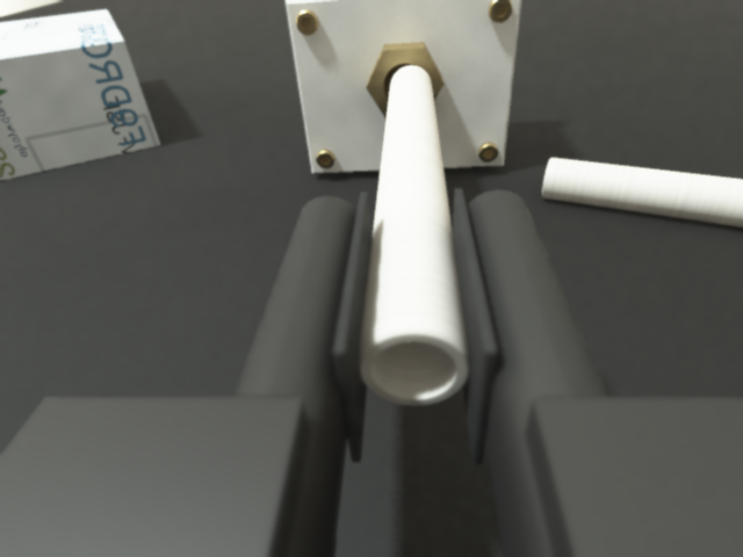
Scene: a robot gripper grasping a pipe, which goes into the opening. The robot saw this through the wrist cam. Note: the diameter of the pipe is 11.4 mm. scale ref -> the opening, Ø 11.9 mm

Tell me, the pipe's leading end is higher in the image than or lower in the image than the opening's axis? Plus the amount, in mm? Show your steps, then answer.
Tip at (410, 87), opening at (404, 86)
Gap along the axis ≈ 1.5 mm
Pushed straight in, it lands at (410, 86)
Its miss has a component of 0.2 px down in the image
Scale that way ≈ 3.75 px/mm
Offset = 0.2 / 3.75 = 0.1 mm
So: Lower, 0.1 mm
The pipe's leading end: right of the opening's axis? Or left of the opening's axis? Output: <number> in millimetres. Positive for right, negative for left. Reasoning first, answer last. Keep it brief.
Tip at (410, 87), opening at (404, 86)
Gap along the axis ≈ 1.5 mm
Pushed straight in, it lands at (410, 86)
Its miss has a component of 6.2 px right
Scale that way ≈ 3.59 px/mm
Offset = 6.2 / 3.59 = 1.7 mm
So: +1.7
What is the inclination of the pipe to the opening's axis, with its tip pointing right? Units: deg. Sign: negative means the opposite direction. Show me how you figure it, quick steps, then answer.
Tip at (410, 87)
50 mm back along its center line: (411, 160)
If it were straight, that would be at (412, 160)
The difference has a component of 1.2 px left
At about 5.24 px/mm, that's 1.2 / 5.24 = 0.2 mm
Its tail end leans asin(0.2 / 50) = 0° that way
So: 0
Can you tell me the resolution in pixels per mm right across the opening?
3.6
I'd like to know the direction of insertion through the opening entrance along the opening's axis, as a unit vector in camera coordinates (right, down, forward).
[0.06, -0.60, 0.80]
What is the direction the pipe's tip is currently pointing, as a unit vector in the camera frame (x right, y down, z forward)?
[0.06, -0.60, 0.79]
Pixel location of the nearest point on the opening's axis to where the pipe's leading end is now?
(404, 87)
